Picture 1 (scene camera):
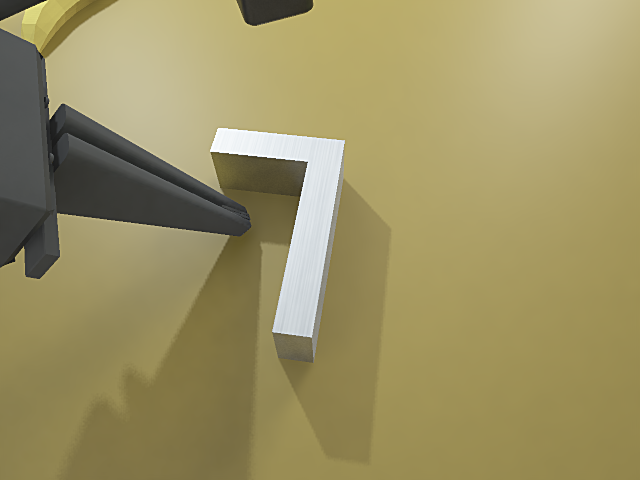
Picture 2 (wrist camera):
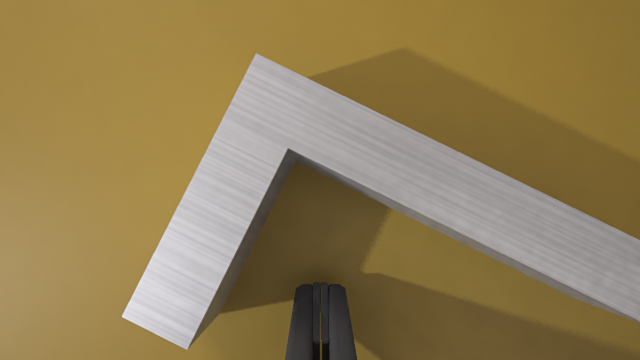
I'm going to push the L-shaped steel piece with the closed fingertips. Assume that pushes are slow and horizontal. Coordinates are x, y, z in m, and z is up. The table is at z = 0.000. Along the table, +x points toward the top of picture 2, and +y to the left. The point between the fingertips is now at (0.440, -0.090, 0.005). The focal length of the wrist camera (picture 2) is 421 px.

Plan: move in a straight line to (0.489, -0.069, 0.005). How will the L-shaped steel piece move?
It slides, and turns clockwise by about 20° (seen from above).

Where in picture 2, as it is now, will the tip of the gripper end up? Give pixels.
(258, 142)

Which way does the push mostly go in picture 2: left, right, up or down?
up

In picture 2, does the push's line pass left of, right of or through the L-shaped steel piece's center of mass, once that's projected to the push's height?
Left of it
